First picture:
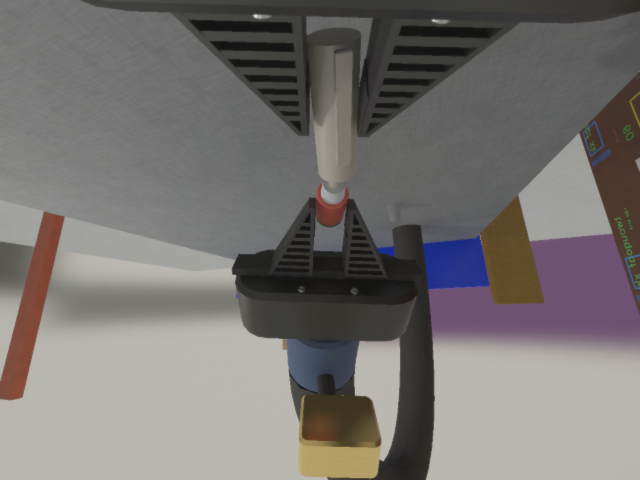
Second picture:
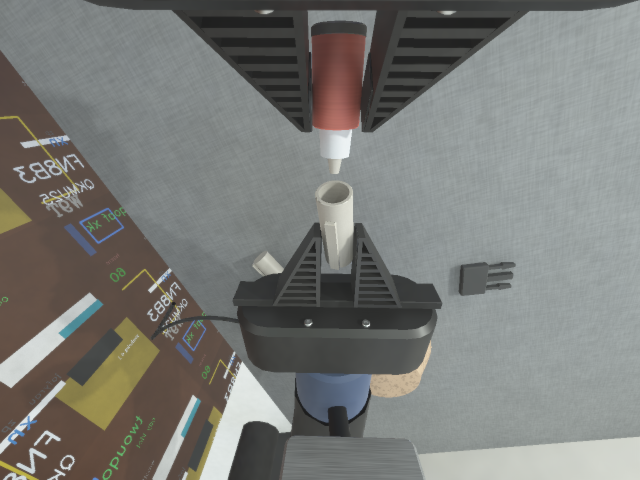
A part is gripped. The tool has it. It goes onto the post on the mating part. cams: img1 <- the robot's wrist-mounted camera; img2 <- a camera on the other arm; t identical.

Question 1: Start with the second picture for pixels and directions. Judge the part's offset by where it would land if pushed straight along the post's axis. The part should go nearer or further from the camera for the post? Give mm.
Further, 2.4 mm.

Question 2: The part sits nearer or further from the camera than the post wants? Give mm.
Nearer, 2.4 mm.

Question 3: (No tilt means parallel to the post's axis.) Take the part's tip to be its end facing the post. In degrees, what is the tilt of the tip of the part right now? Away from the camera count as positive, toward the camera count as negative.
-21°

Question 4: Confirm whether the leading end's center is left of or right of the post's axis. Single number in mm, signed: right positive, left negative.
0.1

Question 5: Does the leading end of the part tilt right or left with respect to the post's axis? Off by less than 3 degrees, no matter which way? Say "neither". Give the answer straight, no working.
left

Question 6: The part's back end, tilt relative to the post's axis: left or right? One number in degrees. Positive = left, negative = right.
-5
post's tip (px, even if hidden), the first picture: (335, 175)
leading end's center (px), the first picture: (336, 170)
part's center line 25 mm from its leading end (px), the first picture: (335, 121)
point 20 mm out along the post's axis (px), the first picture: (339, 152)
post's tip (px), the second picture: (334, 172)
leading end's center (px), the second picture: (333, 192)
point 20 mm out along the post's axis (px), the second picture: (332, 211)
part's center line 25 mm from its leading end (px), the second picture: (336, 226)
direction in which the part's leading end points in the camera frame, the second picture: [-0.11, -0.61, -0.79]
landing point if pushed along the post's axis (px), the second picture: (334, 174)
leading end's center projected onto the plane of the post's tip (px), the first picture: (335, 180)
